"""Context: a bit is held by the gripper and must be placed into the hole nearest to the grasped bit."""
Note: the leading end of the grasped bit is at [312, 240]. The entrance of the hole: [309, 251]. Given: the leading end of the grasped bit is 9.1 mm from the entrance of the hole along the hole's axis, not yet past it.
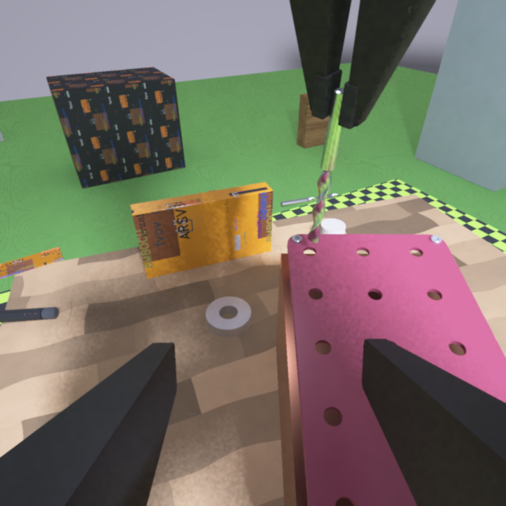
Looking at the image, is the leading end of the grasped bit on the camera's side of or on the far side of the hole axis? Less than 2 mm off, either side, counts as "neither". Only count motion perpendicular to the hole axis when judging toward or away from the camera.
neither
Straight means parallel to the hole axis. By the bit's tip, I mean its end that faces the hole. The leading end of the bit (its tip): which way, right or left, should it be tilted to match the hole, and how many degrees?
Right, 2°
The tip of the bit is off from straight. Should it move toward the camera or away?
away
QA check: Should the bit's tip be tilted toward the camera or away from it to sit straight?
The tip should be tilted 5° away from the camera.
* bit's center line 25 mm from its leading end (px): [320, 199]
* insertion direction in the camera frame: [0.00, 0.70, 0.72]
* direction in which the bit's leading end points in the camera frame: [-0.04, 0.75, 0.66]
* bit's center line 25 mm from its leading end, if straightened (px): [318, 202]
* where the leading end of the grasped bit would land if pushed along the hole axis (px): [310, 252]
